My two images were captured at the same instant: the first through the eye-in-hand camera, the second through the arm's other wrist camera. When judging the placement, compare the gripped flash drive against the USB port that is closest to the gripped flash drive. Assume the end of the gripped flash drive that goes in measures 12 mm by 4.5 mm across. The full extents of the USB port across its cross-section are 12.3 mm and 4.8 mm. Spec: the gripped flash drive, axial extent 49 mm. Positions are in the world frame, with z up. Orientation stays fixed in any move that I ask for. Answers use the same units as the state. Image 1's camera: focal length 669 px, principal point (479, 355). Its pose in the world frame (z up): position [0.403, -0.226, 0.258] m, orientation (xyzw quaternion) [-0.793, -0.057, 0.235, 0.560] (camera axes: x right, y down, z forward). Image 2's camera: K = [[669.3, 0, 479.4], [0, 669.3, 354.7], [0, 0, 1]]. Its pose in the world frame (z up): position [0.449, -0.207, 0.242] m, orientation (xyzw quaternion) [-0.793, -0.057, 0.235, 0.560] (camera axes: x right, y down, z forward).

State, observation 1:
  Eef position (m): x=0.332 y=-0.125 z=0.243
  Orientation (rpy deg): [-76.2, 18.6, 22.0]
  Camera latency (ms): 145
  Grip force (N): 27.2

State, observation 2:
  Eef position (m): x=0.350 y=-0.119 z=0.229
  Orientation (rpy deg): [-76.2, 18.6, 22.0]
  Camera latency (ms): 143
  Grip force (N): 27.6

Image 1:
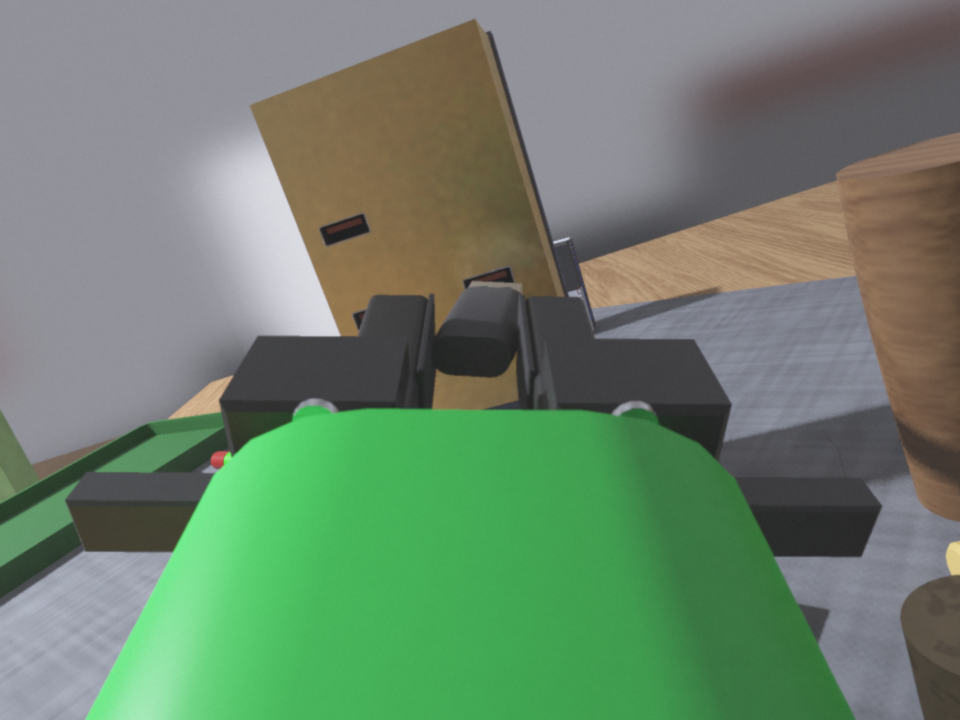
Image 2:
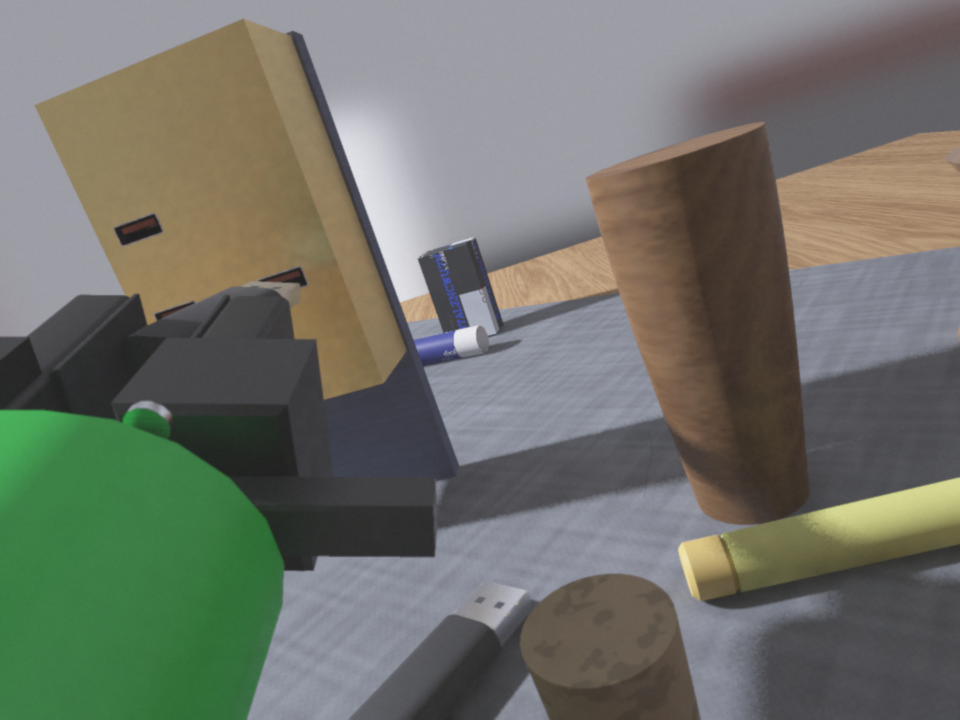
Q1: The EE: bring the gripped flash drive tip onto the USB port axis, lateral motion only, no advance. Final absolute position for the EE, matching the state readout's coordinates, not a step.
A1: x=0.347 y=-0.120 z=0.230
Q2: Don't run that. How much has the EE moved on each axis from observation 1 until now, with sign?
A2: x=0.018 y=0.006 z=-0.014
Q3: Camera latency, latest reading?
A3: 143 ms
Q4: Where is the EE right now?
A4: x=0.350 y=-0.119 z=0.229
